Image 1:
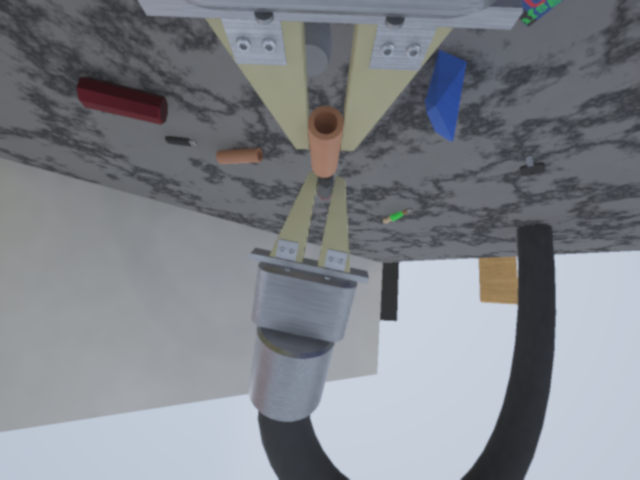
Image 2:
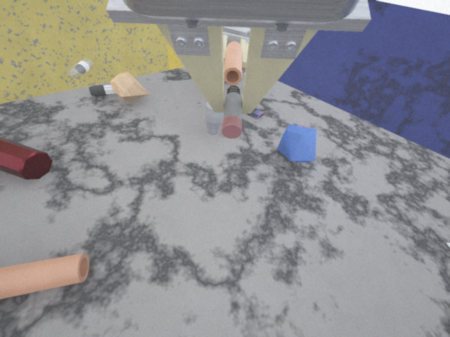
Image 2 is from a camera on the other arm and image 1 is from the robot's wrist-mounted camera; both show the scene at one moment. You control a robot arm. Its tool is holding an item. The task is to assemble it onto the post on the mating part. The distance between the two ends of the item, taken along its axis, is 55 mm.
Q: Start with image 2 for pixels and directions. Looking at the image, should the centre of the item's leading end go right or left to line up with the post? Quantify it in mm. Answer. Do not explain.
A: Right, 1.6 mm
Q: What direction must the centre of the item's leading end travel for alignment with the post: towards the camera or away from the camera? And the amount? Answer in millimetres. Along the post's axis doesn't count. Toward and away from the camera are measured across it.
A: Away, 0.5 mm
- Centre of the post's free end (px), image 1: (326, 174)
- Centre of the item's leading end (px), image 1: (324, 165)
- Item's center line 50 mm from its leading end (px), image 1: (325, 128)
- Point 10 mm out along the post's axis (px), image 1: (326, 170)
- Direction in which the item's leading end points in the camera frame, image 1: [-0.01, 0.11, 0.99]
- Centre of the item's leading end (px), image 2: (232, 76)
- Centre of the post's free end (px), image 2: (233, 89)
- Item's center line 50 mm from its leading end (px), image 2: (233, 52)
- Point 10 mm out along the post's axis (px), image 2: (234, 83)
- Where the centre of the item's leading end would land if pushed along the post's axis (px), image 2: (231, 88)
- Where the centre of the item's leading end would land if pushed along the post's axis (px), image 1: (324, 175)
